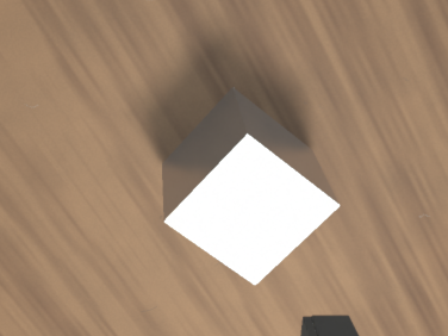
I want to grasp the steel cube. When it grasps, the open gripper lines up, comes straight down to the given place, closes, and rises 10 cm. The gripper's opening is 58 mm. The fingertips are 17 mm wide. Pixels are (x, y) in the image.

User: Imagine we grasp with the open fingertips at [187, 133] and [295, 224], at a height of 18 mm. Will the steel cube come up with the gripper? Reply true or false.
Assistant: true
